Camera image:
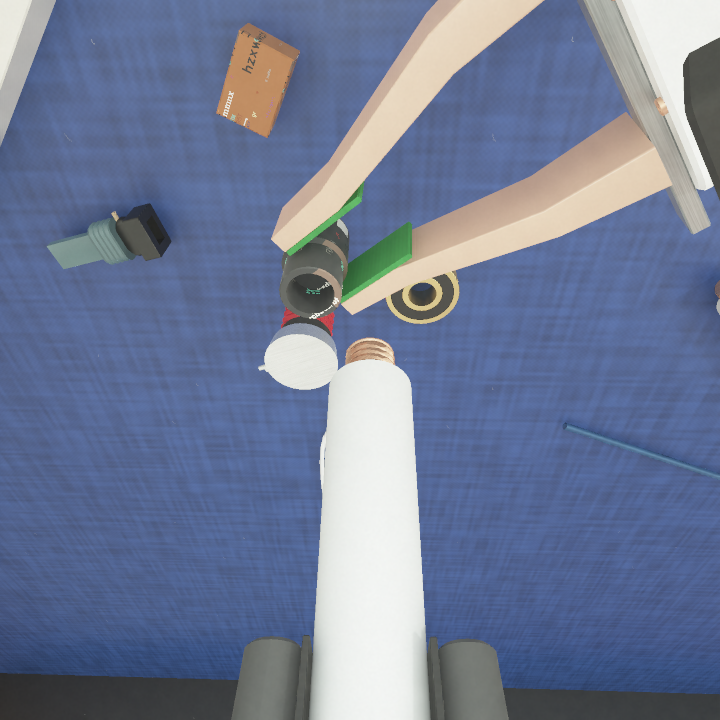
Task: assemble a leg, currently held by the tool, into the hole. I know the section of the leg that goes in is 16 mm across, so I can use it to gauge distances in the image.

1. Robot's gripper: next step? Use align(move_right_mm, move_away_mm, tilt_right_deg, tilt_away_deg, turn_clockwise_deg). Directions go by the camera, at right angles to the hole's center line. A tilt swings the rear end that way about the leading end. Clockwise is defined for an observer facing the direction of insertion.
align(-21.9, -1.6, 0, 0, 0)
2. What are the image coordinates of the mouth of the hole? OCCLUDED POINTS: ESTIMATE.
[310, 294]
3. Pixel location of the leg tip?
[370, 354]
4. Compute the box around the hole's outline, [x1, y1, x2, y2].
[286, 273, 334, 313]
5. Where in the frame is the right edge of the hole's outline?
[334, 296]
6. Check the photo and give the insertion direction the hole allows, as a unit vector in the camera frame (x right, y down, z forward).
[0.02, -0.67, 0.74]
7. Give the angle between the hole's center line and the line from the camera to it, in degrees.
35 degrees
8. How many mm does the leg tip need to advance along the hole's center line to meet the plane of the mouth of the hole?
28.6 mm
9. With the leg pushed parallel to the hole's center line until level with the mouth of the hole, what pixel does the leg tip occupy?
[370, 302]
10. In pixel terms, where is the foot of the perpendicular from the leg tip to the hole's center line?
[302, 346]
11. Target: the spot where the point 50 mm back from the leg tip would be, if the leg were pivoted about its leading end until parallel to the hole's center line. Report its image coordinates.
[370, 487]
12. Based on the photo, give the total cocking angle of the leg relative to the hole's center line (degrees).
0 degrees
